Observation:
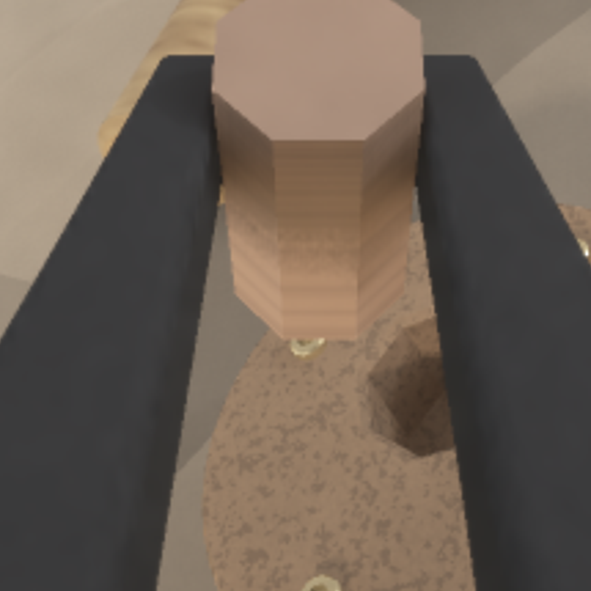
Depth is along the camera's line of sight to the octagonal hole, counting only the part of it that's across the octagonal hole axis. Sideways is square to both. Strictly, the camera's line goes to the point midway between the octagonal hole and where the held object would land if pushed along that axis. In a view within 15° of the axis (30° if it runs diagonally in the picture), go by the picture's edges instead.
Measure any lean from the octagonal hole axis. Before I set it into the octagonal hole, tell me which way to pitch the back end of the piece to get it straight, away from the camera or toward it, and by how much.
Away from the camera by 22°
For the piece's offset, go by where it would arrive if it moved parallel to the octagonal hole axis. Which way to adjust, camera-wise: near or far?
Far.
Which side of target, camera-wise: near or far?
Near.
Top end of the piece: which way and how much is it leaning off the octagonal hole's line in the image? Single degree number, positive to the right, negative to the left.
16°
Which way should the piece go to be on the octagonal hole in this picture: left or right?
right
